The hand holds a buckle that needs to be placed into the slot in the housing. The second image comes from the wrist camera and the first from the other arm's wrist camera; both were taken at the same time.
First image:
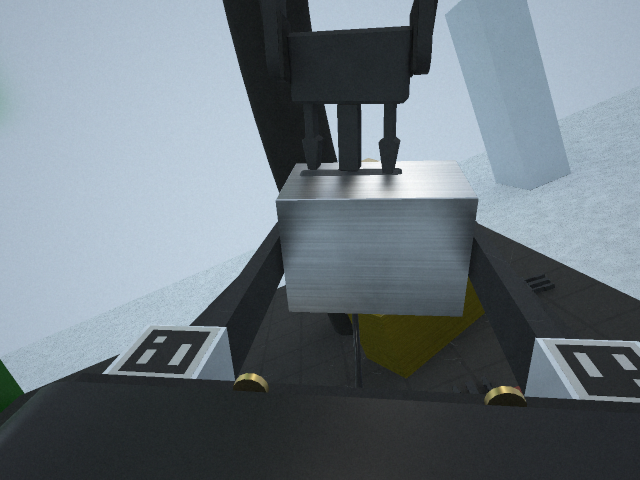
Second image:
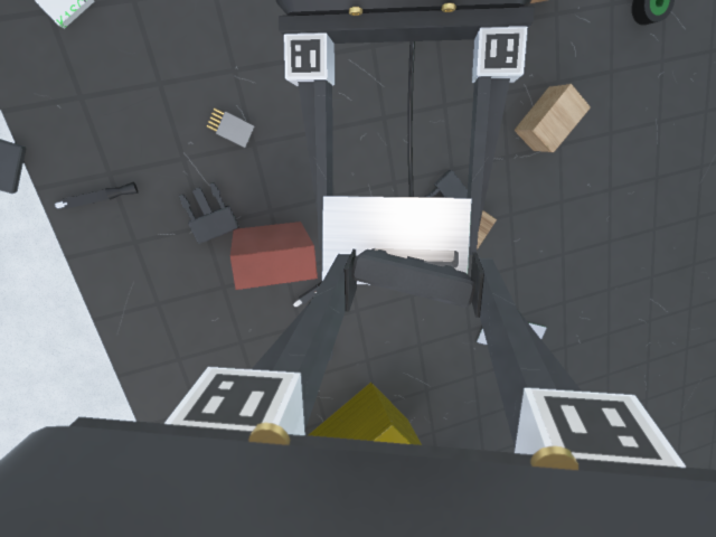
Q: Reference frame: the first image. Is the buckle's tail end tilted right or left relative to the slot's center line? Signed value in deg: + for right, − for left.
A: 0
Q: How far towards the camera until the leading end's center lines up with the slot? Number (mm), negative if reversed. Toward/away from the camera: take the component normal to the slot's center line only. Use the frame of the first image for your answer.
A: 2
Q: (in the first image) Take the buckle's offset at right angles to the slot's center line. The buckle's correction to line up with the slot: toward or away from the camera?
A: Toward
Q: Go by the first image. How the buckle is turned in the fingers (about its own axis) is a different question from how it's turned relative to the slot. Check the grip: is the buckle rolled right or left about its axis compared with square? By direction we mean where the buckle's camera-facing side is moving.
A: Left
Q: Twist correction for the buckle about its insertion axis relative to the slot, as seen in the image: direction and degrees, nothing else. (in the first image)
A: counterclockwise 12°
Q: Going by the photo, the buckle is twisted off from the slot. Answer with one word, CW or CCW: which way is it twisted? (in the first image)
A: CW
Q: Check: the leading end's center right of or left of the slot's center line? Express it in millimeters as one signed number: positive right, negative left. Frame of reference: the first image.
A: 0
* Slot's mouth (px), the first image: (350, 172)
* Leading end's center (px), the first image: (350, 169)
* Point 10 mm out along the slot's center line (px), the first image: (349, 142)
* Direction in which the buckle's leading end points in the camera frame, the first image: [0.06, 0.88, 0.47]
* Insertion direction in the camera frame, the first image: [0.06, 0.88, 0.47]
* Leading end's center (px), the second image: (414, 264)
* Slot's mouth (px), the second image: (413, 257)
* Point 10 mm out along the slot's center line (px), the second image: (413, 260)
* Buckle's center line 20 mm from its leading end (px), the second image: (413, 271)
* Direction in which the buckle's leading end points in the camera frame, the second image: [0.14, -0.13, 0.98]
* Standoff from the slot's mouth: 0 mm
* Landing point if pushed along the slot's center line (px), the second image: (414, 264)
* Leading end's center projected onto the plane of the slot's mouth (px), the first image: (350, 169)
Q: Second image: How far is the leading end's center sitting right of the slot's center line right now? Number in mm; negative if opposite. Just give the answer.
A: 0
